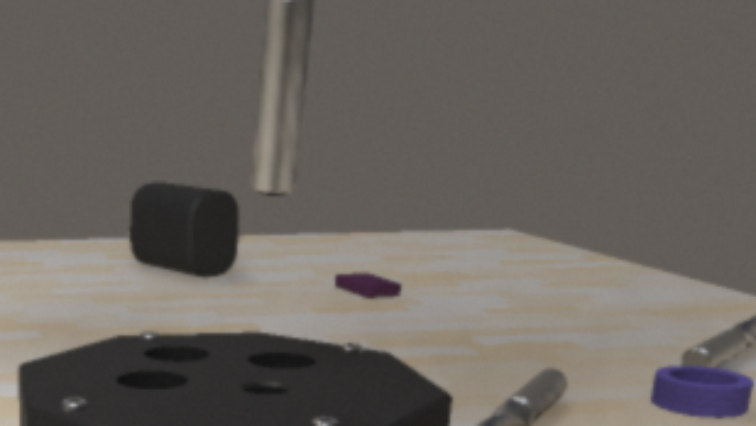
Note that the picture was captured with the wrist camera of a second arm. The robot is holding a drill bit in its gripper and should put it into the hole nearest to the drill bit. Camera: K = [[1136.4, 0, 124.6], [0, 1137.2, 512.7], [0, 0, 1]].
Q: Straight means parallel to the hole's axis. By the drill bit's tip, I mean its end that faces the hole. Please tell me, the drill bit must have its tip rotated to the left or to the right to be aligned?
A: To the right.
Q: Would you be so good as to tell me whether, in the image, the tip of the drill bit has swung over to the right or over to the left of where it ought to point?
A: It has swung 2° over to the left.
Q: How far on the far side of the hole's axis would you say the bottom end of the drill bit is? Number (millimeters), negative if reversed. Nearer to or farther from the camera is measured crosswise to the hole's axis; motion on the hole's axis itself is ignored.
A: 1
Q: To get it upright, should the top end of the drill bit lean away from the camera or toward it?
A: away
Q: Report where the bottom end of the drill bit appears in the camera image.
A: (272, 189)
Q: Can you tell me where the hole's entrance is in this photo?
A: (265, 387)
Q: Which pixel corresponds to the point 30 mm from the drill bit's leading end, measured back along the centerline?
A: (287, 24)
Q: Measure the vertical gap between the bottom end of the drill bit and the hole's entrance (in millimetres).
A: 39 mm
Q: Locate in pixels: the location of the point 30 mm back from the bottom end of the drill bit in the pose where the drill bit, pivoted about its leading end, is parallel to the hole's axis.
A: (280, 21)
